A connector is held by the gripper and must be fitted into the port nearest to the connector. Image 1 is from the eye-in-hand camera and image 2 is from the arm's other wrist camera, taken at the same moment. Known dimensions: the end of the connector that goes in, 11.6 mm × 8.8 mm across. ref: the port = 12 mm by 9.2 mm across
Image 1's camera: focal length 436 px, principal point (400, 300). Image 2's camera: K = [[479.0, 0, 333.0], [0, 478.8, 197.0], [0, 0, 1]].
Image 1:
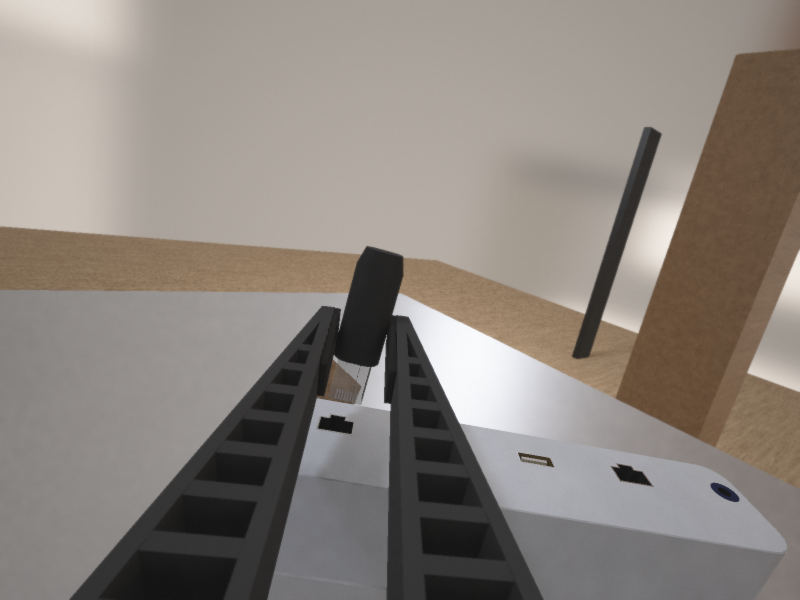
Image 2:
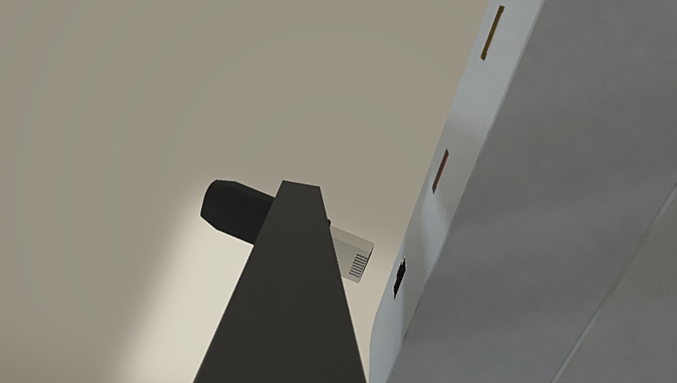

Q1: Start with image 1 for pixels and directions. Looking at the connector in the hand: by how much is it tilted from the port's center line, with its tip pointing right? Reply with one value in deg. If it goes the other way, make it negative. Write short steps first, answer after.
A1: Tip at (345, 397)
50 mm back along its center line: (382, 261)
If it were straight, that would be at (369, 263)
The difference has a component of 12.3 px right
At about 3.09 px/mm, that's 12.3 / 3.09 = 4.0 mm
Its tail end leans asin(4.0 / 50) = 5° that way, so its tip points left
Answer: -5
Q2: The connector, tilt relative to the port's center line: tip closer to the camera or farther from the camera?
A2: closer
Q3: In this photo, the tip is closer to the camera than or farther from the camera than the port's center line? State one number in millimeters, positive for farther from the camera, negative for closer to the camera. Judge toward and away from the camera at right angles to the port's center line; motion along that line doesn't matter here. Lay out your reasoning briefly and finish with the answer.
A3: Image 1: tip at (345, 397), port at (336, 425)
Image 2: tip at (366, 263), port at (399, 278)
Let g be the gap along the axis, d the offset away from image 1's camera, and s the offset to the right in image 1
s ≈ 1.5 mm
In image 1 it looks 9.7 mm out along the axis: 0.8 g + 0.6 d = 9.7
In image 2 it looks 10.8 mm out along the axis: 0.98 g + 0.17 d - 0.11 s = 10.8
Solving: g = 10.9 mm, d = 1.6 mm
Answer: 1.6
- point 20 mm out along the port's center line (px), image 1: (344, 377)
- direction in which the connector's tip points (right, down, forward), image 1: [-0.27, 0.95, 0.18]
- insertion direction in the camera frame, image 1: [-0.20, 0.92, 0.33]
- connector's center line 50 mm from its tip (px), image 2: (219, 202)
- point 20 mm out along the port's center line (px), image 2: (336, 262)
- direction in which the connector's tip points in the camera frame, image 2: [0.92, 0.37, -0.07]
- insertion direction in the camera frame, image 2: [0.97, 0.25, 0.03]
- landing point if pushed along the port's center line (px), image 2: (400, 272)
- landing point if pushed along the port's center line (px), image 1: (340, 423)
